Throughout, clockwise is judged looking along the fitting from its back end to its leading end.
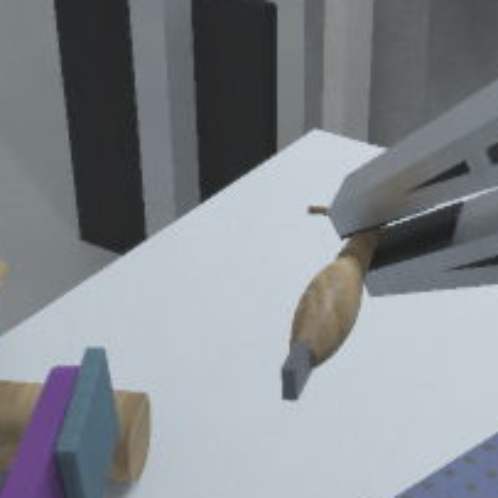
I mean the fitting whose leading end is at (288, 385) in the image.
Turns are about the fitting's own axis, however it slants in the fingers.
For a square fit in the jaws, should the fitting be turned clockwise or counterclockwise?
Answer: Clockwise
